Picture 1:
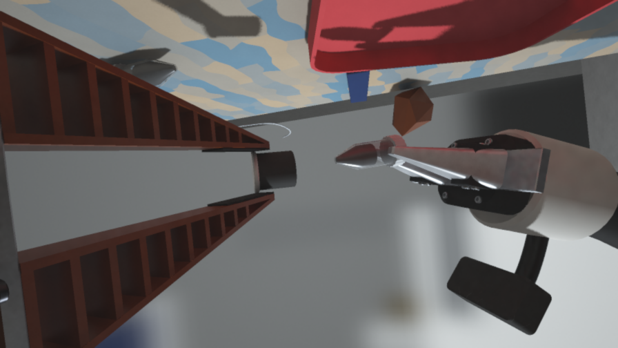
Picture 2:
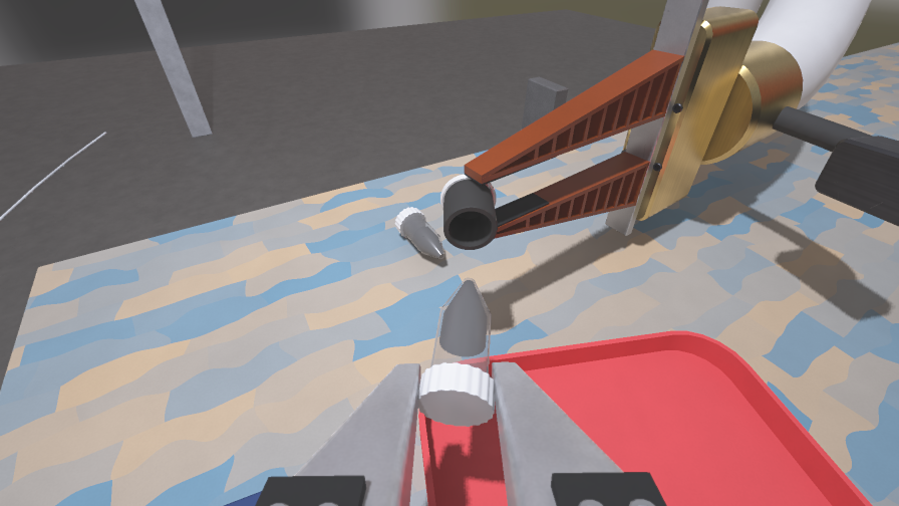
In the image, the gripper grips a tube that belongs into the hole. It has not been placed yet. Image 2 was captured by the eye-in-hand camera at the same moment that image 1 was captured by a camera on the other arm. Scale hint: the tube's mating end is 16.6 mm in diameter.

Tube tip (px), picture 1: x=335, y=160
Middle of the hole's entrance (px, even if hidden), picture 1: x=293, y=168
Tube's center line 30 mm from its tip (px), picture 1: x=377, y=153
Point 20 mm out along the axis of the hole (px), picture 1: x=325, y=165
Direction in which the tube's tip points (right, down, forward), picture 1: [-0.93, 0.16, -0.33]
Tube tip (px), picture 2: x=469, y=281
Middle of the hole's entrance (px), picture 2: x=470, y=229
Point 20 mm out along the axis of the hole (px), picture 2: x=472, y=262
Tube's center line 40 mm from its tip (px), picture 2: x=457, y=388
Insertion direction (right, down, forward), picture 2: [0.00, -0.63, 0.77]
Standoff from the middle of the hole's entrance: 27 mm
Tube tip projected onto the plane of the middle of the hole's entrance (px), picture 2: x=466, y=234
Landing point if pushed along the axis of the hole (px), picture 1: x=292, y=164

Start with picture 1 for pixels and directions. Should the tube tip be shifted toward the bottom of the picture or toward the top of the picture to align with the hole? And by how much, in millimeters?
Down, 3 mm

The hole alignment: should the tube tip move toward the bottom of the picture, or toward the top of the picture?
Down

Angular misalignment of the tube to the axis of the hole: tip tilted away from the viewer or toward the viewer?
Toward

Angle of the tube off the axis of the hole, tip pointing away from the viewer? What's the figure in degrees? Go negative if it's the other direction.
-7

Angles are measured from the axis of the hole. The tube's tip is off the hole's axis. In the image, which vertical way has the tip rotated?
Down

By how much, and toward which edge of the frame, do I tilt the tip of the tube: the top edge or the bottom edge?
4° toward the top edge

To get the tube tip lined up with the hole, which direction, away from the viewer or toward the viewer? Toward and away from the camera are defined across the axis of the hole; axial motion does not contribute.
Toward
